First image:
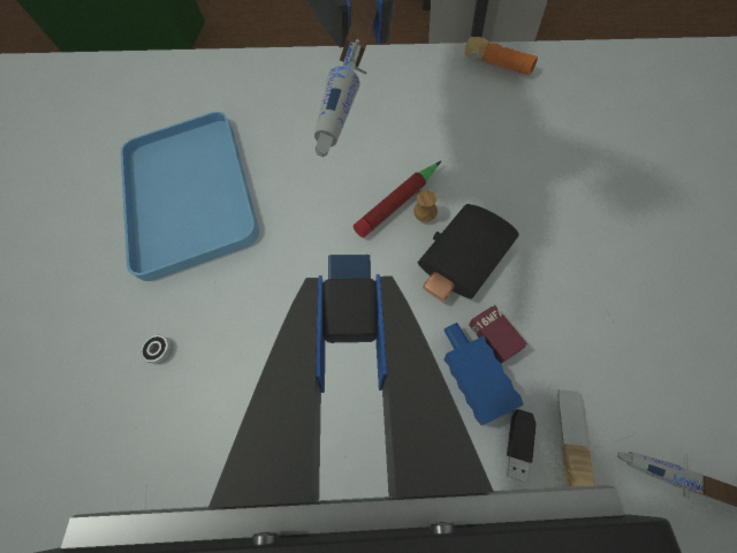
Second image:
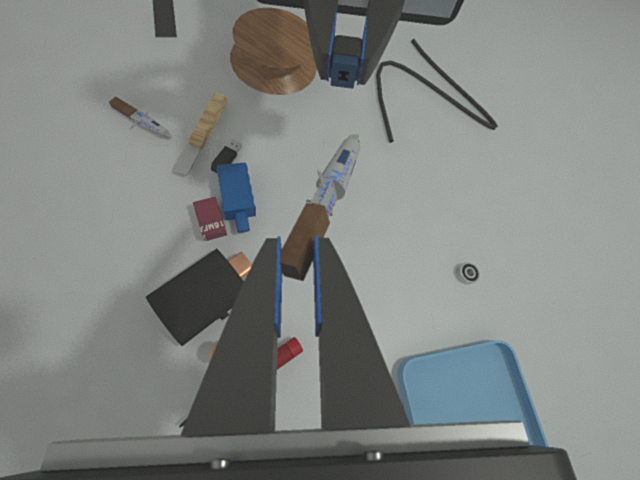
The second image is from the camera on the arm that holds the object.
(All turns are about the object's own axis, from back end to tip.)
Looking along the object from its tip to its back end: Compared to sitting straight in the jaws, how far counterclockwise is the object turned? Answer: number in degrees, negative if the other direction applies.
-17
